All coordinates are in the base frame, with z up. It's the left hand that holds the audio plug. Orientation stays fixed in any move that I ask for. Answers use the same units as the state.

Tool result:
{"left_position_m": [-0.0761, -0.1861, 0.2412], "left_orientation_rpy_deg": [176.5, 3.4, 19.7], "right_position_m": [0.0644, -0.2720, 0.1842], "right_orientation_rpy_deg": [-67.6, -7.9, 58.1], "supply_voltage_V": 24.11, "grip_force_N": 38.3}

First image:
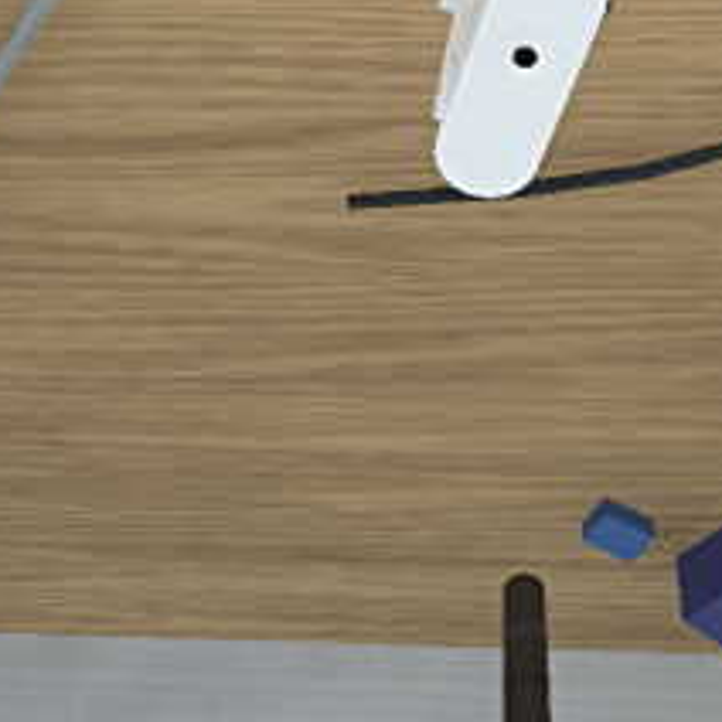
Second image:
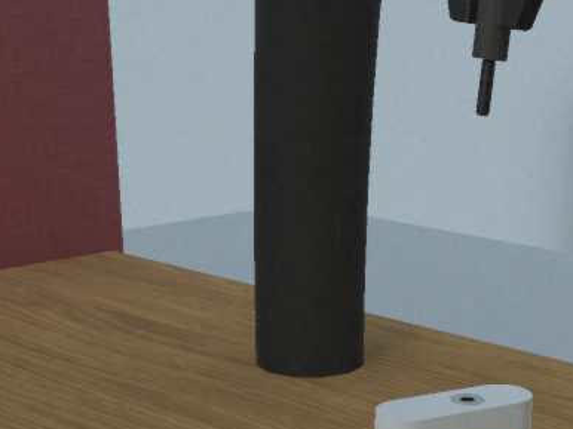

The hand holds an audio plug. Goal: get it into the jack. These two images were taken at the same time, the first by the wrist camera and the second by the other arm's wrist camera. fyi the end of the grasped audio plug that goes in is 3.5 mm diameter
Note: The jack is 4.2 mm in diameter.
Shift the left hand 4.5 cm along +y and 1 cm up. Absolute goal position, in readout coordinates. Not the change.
[-0.0761, -0.1411, 0.2512]
